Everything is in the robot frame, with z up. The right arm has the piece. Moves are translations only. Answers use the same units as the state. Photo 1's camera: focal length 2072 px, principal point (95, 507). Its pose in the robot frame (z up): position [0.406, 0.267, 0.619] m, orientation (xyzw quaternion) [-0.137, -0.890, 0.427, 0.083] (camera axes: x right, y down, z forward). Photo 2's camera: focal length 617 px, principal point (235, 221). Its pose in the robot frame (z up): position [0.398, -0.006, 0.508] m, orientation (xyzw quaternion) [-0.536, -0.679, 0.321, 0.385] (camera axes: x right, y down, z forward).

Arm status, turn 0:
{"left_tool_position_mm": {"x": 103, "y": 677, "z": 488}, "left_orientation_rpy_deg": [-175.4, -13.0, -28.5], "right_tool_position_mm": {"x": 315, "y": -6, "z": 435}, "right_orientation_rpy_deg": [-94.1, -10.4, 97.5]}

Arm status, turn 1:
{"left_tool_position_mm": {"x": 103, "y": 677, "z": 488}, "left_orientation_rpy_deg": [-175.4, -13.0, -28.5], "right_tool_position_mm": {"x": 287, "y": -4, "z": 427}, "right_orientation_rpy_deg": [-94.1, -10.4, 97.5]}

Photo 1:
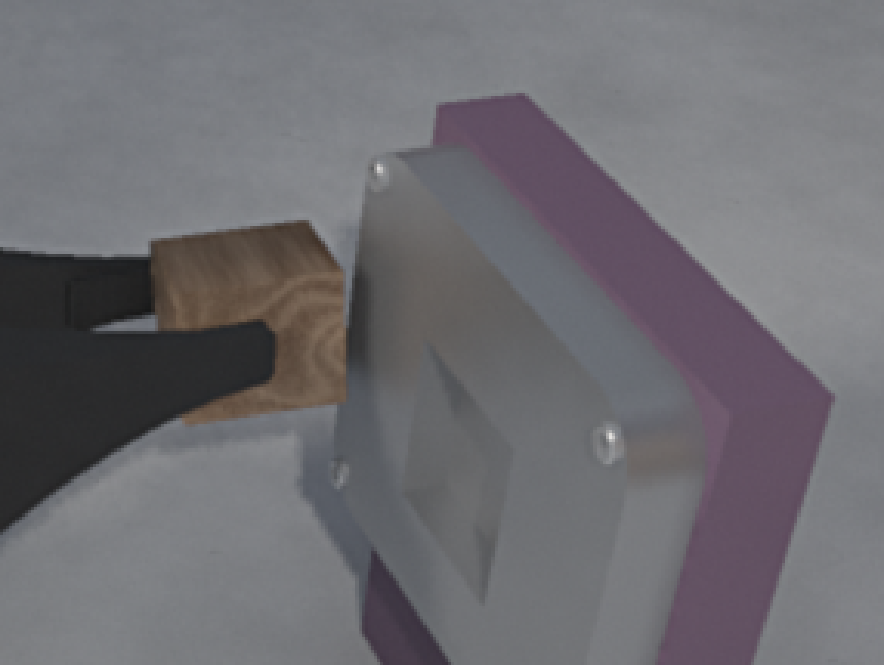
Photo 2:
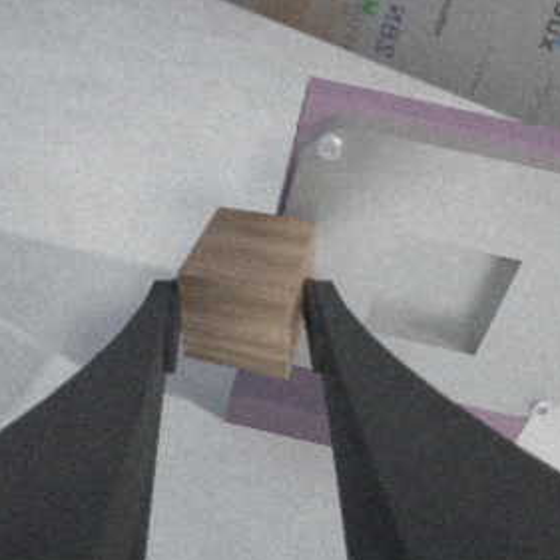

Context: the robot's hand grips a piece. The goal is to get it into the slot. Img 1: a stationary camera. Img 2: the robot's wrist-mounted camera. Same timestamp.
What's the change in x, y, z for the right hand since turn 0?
{"x": -28, "y": 2, "z": -8}
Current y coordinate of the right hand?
-4
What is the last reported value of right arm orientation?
[-94.1, -10.4, 97.5]
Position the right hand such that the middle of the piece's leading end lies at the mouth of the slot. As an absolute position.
{"x": 284, "y": 40, "z": 424}
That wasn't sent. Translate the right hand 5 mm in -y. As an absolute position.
{"x": 287, "y": -9, "z": 427}
